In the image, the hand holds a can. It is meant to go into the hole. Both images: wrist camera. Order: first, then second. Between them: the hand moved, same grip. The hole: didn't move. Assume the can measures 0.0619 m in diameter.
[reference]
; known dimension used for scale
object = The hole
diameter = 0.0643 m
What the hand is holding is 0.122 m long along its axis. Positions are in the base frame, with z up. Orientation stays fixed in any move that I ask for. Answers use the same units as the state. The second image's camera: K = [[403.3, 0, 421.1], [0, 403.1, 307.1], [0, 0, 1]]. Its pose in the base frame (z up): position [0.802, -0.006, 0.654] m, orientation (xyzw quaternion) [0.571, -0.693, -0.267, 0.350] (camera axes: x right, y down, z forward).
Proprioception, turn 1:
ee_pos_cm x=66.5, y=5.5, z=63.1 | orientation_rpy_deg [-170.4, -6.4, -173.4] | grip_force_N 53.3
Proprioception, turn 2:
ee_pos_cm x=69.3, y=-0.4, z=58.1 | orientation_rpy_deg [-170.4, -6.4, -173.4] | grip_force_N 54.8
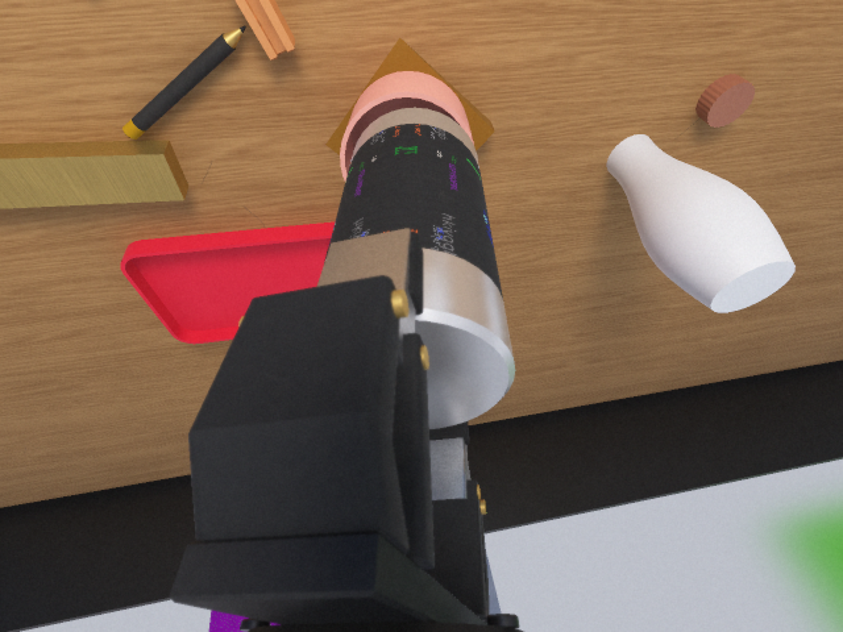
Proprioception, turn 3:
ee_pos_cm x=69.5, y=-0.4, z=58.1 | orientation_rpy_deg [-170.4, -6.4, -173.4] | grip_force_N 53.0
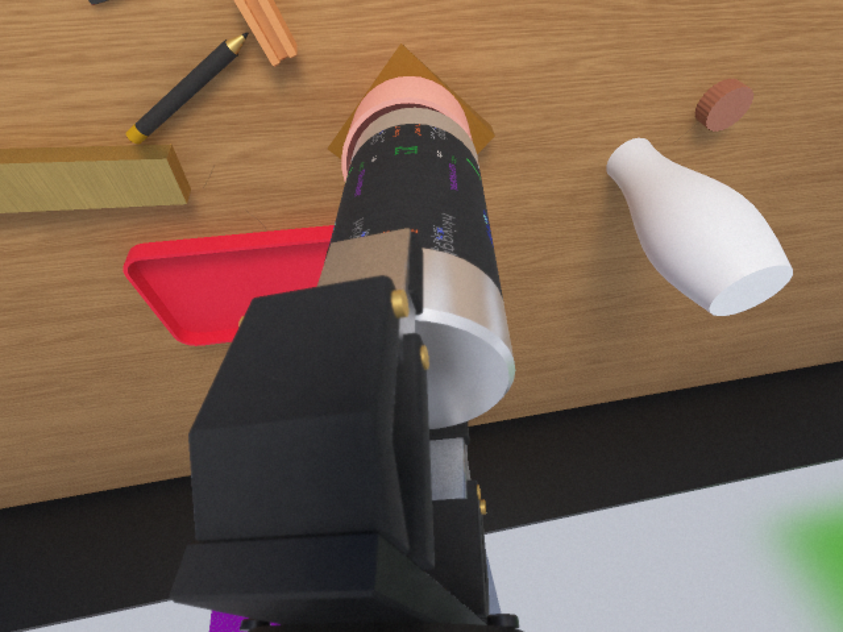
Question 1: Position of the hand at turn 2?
x=69.3, y=-0.4, z=58.1
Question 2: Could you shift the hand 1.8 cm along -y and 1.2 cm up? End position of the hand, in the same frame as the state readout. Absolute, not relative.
x=69.5, y=-2.2, z=59.3
